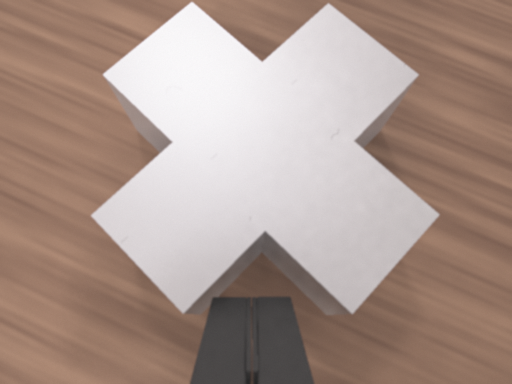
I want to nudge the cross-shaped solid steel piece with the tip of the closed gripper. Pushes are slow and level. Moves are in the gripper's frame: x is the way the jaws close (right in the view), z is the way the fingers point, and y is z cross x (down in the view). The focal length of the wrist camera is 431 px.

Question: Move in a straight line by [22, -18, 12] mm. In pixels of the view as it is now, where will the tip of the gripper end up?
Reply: [340, 238]

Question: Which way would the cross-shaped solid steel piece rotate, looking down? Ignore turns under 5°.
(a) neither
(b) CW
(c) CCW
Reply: c
